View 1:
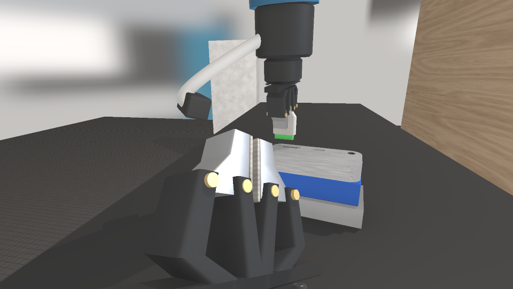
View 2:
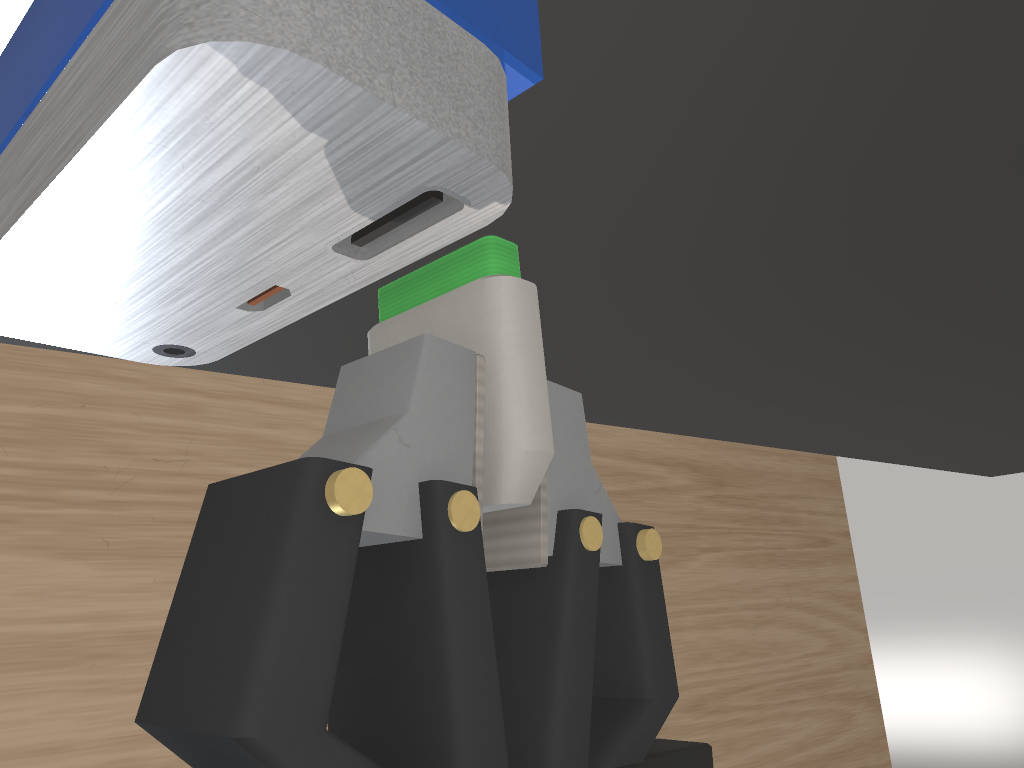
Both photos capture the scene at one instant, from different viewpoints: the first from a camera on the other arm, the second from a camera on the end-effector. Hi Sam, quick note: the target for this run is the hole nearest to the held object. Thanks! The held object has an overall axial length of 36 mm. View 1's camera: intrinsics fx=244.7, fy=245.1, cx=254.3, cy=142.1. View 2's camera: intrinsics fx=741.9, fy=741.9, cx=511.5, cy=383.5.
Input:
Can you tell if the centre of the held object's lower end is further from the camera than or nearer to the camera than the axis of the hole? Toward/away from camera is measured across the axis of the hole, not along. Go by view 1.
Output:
further
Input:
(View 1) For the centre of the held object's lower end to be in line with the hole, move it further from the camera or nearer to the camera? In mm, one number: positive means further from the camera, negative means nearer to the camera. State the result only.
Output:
-4.2
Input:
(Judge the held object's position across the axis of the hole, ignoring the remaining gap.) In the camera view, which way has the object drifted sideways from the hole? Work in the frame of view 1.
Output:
To the left
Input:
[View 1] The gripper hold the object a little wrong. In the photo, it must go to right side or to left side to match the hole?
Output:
Right side
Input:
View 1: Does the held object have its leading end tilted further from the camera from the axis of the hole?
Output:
no
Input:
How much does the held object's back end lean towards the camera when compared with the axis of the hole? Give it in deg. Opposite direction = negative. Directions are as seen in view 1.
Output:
-3
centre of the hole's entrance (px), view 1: (289,146)
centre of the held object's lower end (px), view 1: (284,138)
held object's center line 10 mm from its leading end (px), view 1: (284,131)
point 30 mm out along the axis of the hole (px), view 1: (290,124)
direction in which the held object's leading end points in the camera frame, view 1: [-0.01, 0.97, 0.23]
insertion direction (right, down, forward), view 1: [0.01, 0.96, 0.28]
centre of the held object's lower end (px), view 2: (444,268)
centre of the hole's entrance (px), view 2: (394,228)
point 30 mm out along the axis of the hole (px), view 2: (396,413)
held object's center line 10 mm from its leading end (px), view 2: (448,332)
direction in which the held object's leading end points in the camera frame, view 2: [-0.09, -0.96, 0.25]
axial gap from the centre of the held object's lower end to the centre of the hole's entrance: 9.4 mm
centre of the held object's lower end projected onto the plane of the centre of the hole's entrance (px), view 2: (442,211)
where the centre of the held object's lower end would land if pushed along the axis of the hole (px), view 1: (283,145)
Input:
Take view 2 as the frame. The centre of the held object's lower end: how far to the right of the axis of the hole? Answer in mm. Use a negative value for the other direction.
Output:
7.3
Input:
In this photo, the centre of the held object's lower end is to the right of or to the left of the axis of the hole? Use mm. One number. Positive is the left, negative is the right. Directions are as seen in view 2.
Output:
-7.3
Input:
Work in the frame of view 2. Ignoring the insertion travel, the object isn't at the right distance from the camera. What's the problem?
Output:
It's too close to the camera.
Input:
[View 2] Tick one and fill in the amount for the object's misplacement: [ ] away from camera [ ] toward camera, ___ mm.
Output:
Toward camera, 5.2 mm
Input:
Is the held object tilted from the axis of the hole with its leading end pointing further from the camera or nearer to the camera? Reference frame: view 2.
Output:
nearer
